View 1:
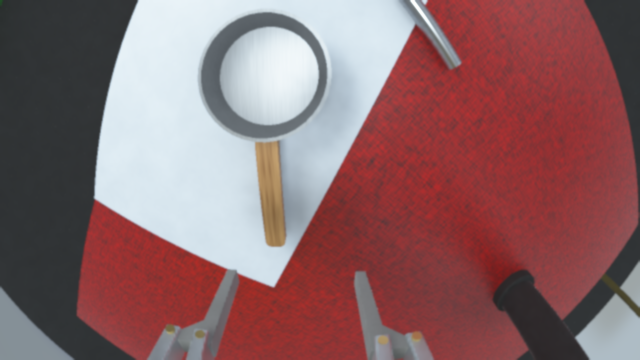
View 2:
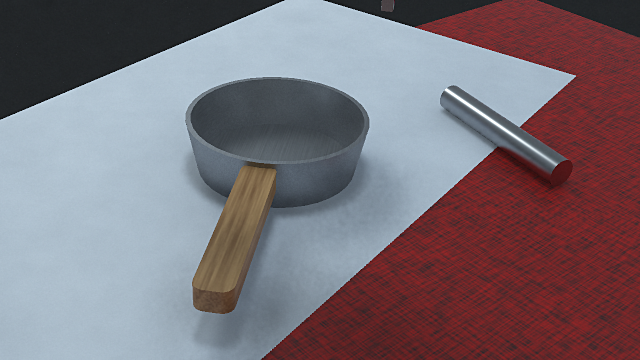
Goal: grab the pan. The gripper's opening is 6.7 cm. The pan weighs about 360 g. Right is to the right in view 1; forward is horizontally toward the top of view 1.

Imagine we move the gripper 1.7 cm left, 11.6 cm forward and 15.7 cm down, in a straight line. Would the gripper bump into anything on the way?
Yes
